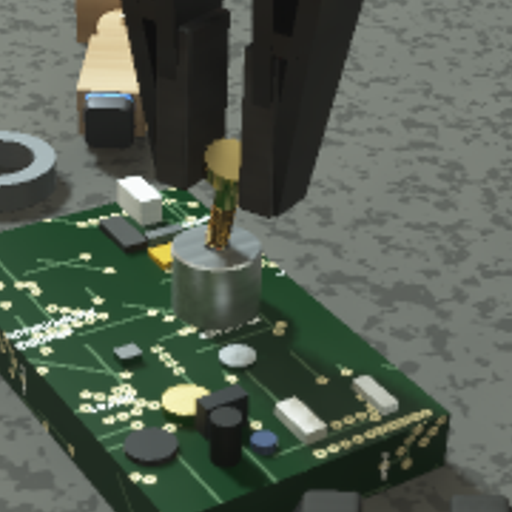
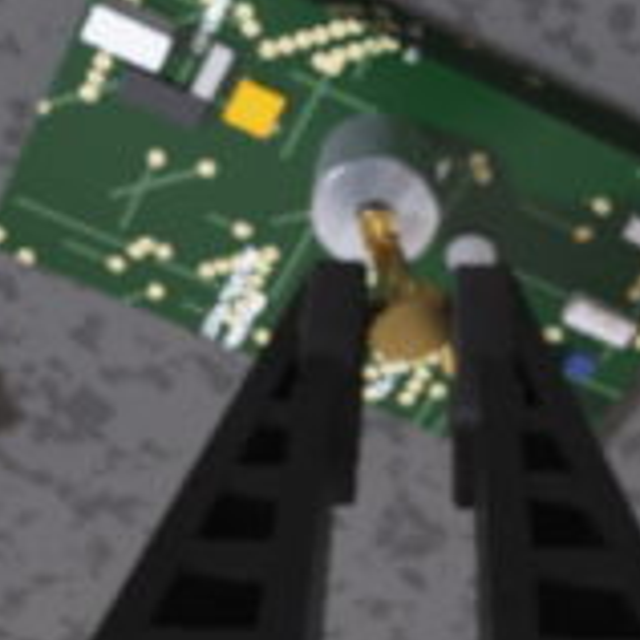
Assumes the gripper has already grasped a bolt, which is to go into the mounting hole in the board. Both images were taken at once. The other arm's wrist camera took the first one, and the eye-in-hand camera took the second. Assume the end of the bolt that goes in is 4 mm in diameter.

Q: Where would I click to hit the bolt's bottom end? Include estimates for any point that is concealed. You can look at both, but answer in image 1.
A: (217, 240)
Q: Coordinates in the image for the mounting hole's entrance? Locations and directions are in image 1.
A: (217, 245)
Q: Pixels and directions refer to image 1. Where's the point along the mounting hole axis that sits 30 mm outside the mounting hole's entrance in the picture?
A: (218, 77)
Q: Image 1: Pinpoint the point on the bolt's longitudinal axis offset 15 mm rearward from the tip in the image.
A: (231, 175)
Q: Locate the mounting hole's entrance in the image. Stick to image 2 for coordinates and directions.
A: (375, 216)
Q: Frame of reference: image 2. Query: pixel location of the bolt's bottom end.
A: (374, 220)
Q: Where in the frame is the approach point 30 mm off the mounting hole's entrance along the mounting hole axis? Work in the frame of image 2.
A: (362, 376)
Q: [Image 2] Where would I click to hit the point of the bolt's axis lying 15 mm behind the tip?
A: (405, 308)
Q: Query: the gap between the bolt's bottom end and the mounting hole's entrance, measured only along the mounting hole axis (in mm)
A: 0.9 mm
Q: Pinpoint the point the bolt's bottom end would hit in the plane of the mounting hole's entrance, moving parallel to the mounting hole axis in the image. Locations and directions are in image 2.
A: (375, 216)
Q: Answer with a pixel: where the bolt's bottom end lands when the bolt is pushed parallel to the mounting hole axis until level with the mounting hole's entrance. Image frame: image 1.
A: (217, 245)
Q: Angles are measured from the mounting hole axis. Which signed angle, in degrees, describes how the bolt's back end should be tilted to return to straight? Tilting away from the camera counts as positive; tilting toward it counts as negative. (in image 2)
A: -8°
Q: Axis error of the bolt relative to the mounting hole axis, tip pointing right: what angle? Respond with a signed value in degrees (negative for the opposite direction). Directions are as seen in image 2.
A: -16
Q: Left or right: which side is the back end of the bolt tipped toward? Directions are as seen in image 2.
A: Right
